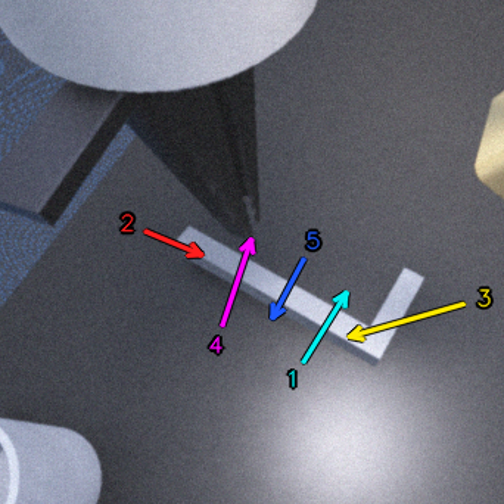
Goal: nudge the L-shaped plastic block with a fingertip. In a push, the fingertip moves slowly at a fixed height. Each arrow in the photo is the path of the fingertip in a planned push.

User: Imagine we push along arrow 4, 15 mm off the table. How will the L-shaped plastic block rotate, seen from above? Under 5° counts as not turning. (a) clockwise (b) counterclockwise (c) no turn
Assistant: a
